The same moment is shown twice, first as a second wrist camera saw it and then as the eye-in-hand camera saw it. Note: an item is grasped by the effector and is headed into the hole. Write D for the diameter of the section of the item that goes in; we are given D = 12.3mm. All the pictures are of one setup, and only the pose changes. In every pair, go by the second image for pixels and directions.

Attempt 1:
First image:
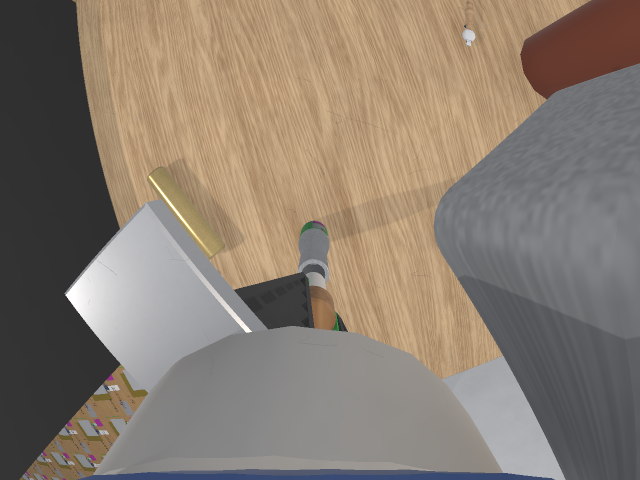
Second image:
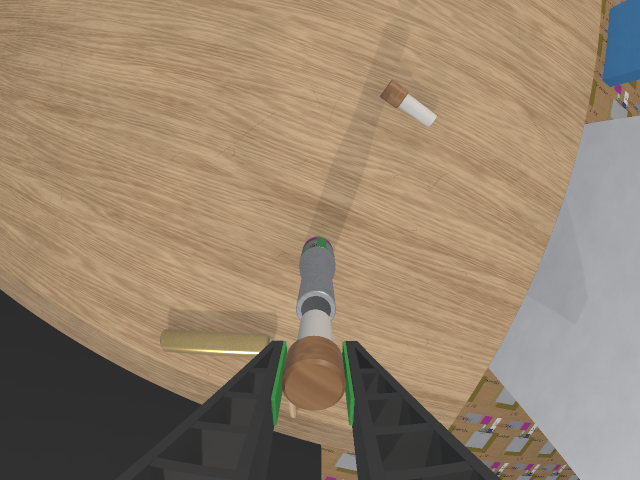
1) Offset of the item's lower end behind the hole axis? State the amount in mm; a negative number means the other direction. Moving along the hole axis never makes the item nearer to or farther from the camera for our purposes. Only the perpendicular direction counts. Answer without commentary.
0.0
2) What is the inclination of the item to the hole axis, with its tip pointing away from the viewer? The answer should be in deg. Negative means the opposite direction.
0.0
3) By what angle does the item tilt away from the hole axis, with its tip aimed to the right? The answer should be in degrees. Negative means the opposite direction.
0.0
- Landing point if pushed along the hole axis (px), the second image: [315, 310]

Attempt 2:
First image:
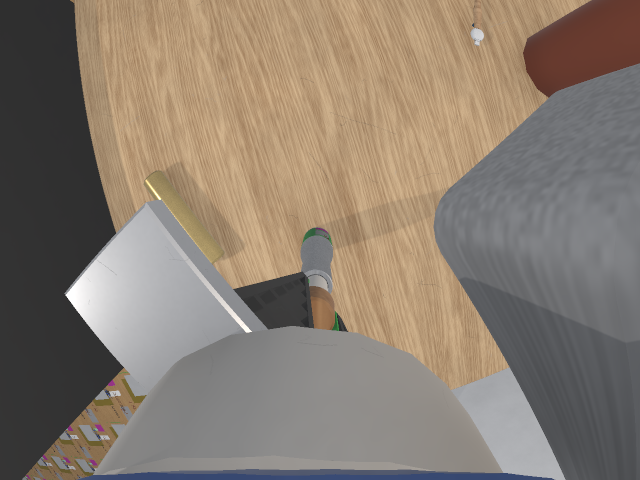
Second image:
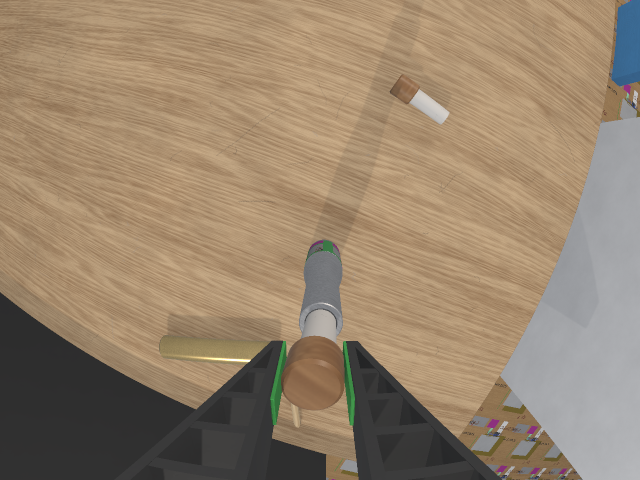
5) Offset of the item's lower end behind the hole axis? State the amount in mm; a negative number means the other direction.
-0.1
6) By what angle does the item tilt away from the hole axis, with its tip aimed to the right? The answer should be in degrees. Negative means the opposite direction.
2.1
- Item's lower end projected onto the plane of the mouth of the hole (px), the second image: [320, 323]
